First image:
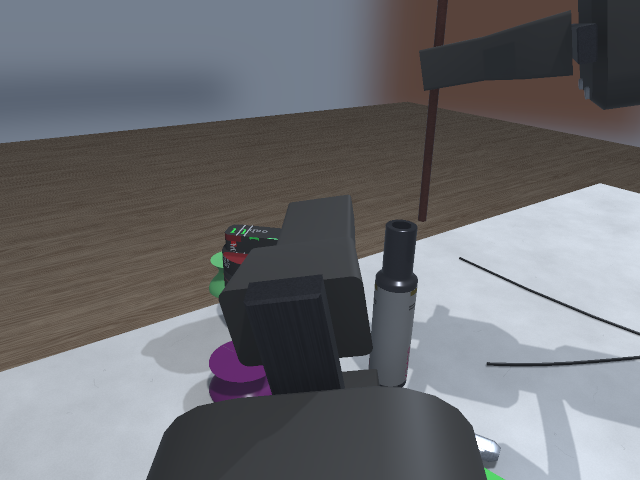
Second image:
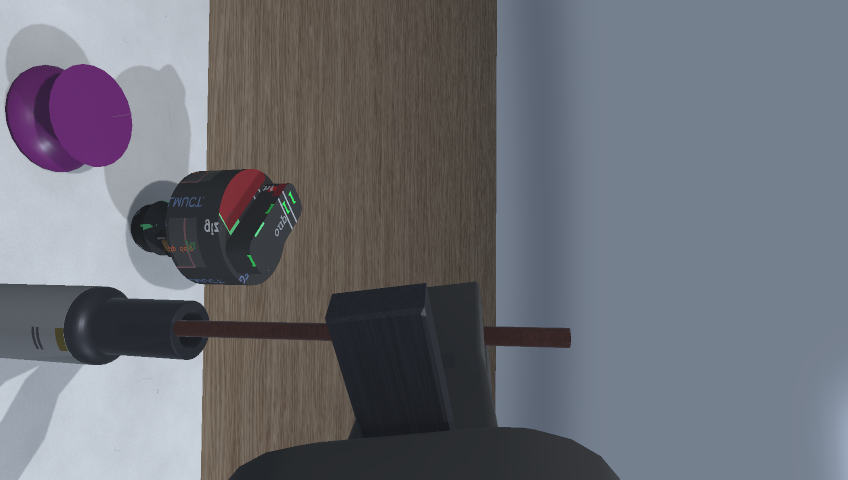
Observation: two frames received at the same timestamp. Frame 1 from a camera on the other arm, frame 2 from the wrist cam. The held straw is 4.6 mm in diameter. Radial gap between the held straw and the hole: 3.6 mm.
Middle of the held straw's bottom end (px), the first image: (422, 220)
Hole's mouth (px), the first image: (401, 225)
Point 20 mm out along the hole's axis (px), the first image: (404, 192)
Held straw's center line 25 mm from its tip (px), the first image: (426, 176)
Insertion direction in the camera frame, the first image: [-0.02, 0.91, 0.42]
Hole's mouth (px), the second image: (191, 330)
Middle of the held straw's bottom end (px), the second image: (179, 328)
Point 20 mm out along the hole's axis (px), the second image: (246, 332)
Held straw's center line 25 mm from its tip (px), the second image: (255, 330)
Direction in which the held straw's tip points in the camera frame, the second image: [-0.95, 0.02, 0.32]
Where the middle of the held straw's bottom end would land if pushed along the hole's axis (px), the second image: (150, 326)
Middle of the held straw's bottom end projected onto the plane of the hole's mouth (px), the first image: (420, 236)

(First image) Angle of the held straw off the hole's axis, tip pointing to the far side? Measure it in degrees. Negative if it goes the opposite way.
1

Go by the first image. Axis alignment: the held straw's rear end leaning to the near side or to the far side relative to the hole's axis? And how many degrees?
Near side, 1°

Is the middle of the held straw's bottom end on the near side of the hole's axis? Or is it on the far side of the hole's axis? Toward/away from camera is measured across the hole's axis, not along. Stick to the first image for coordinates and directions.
Near side

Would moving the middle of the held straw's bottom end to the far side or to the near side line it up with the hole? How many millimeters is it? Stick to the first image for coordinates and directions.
Far side, 14 mm

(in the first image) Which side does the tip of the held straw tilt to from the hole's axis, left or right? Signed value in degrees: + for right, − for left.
1

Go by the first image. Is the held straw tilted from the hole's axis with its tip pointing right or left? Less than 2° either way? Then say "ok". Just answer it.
ok

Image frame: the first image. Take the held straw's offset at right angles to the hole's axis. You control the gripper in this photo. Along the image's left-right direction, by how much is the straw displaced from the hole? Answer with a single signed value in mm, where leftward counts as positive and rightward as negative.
-11 mm

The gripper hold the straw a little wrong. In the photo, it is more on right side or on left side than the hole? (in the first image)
Right side

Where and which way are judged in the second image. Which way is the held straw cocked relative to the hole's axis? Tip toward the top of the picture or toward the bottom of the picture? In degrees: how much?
Down, 1°

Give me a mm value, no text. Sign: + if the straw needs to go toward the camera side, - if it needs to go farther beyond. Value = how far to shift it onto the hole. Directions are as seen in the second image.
-18

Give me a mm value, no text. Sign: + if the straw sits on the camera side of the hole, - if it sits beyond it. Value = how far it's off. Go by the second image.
18
